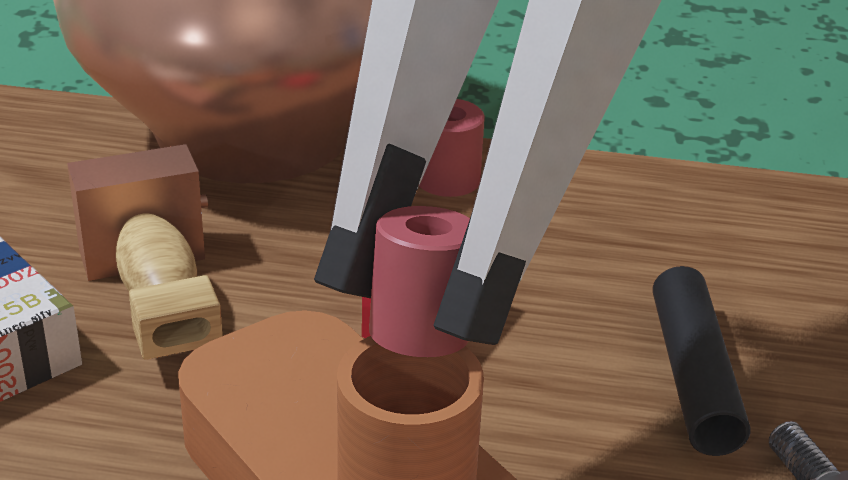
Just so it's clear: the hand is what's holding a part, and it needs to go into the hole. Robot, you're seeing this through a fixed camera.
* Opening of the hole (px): (410, 374)
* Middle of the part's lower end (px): (419, 332)
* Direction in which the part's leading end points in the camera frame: [-0.08, 0.91, 0.41]
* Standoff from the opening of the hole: 1.8 mm
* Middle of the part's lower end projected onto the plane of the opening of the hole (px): (418, 339)
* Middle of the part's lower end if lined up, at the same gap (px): (410, 366)
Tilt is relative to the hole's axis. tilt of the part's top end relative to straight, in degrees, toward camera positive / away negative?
-10.3°
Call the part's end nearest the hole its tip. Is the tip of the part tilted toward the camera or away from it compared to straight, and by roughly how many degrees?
Toward the camera, 10.3°
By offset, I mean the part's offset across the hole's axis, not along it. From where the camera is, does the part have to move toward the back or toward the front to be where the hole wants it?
front
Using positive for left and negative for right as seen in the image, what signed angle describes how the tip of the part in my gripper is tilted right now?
2.7°
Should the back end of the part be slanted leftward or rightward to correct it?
It should be slanted leftward.
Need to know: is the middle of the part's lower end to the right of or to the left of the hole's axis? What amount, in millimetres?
1.3 mm right
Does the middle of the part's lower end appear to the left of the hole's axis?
No
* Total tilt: 10.6°
